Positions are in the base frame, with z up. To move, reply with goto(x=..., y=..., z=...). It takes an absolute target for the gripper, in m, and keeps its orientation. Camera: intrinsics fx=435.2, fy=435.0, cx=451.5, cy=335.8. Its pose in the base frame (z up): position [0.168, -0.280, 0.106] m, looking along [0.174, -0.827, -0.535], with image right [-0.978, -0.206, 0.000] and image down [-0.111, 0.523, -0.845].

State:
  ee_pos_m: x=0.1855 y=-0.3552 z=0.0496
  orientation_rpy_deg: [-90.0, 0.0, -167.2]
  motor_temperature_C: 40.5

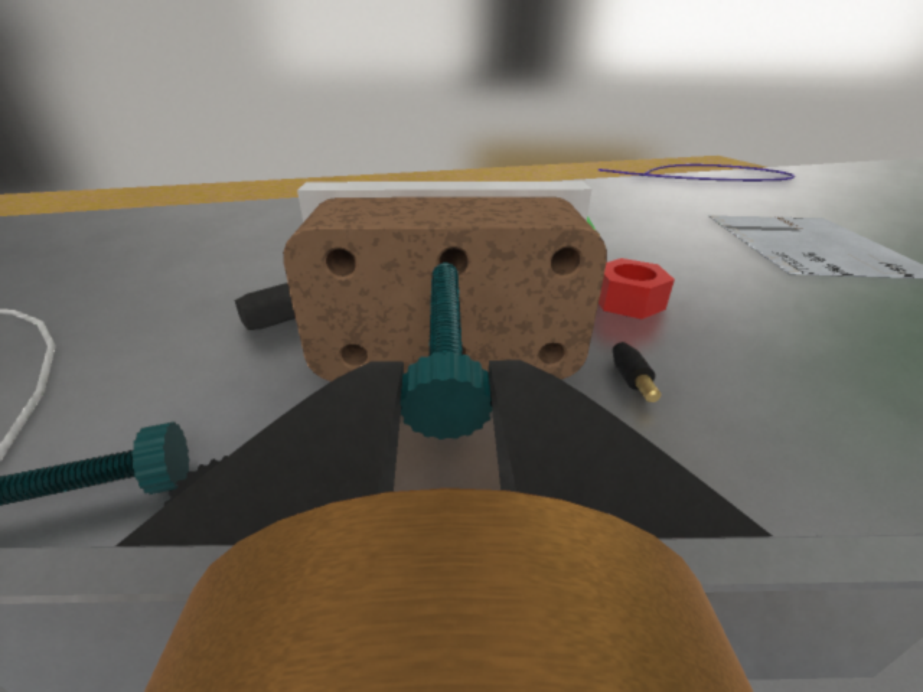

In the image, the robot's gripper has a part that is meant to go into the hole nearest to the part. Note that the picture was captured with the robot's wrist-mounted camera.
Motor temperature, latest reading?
40.5 C
